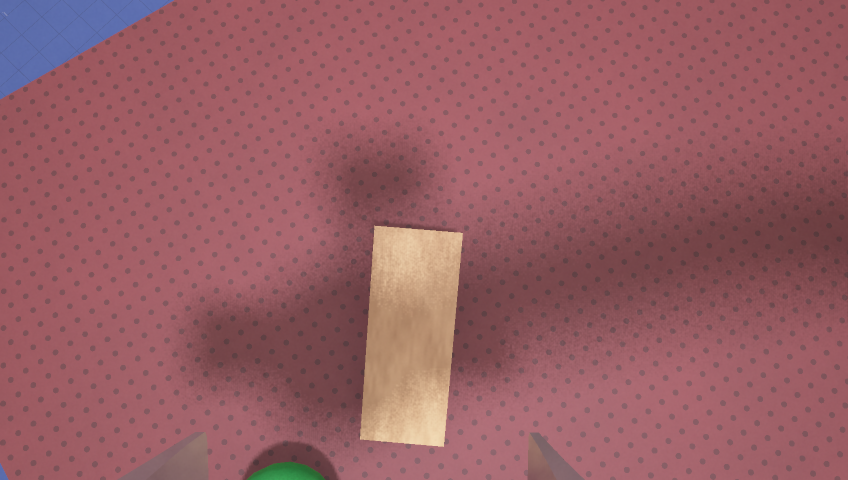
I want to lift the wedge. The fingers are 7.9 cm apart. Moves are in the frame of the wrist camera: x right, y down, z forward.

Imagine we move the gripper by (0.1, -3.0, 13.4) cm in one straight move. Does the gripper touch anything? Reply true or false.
false

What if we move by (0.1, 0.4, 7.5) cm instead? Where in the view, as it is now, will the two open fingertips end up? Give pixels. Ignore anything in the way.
(284, 393) and (496, 394)
